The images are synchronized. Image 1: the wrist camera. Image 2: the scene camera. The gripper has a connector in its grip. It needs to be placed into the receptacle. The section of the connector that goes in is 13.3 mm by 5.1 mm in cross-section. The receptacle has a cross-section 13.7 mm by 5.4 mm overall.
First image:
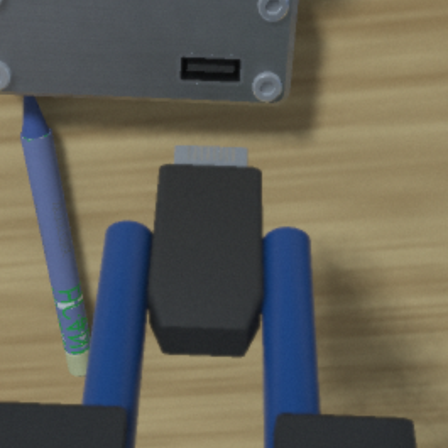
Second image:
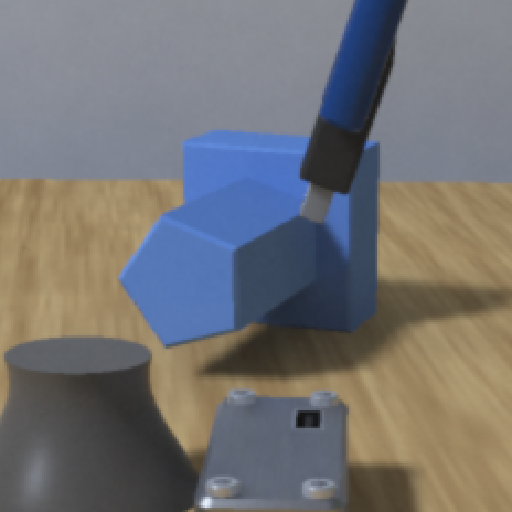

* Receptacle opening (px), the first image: (210, 69)
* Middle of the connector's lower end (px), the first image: (211, 155)
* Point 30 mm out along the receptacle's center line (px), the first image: (206, 121)
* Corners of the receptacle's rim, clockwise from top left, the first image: (180, 56), (241, 59), (239, 82), (180, 79)
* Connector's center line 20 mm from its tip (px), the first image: (207, 237)
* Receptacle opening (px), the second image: (308, 419)
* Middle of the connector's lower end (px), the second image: (311, 215)
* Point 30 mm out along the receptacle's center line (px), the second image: (308, 284)
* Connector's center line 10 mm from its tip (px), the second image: (327, 170)
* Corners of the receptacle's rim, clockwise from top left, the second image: (296, 410), (321, 410), (320, 428), (295, 428)
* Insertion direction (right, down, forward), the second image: [-0.04, 0.92, 0.39]
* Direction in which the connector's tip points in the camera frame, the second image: [-0.36, 0.87, 0.33]
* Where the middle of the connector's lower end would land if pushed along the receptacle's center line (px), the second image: (310, 417)
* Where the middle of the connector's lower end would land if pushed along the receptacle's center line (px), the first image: (216, 72)
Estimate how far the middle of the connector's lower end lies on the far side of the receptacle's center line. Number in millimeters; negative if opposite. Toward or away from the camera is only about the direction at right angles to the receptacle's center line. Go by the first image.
0.5
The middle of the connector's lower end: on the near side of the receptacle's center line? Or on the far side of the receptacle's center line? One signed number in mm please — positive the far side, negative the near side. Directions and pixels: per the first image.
0.5
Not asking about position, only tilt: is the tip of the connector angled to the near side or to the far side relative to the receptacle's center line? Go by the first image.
Near side
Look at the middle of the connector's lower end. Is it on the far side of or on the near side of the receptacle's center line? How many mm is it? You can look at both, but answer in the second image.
Far side, 1.4 mm
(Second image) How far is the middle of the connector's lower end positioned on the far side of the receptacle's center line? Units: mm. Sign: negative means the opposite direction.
1.4
